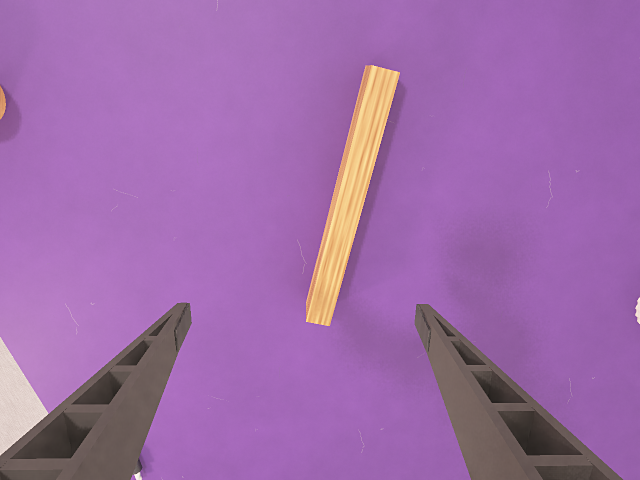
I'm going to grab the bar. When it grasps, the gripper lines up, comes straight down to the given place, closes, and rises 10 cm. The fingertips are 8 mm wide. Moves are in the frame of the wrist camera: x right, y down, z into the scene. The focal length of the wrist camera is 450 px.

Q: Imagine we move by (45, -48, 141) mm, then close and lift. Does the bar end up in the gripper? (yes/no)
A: yes

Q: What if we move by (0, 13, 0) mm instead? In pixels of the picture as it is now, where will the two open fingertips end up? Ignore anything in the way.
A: (191, 349) and (415, 349)

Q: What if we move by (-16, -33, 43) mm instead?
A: (181, 224) and (358, 226)

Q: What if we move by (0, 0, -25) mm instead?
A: (166, 326) and (432, 327)

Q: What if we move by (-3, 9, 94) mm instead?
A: (234, 302) and (375, 303)

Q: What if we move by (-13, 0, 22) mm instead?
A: (175, 304) and (372, 304)

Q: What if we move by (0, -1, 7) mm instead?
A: (196, 307) and (410, 308)

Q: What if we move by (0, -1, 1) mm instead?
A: (192, 309) and (414, 310)

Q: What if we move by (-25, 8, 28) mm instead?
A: (150, 322) and (341, 323)
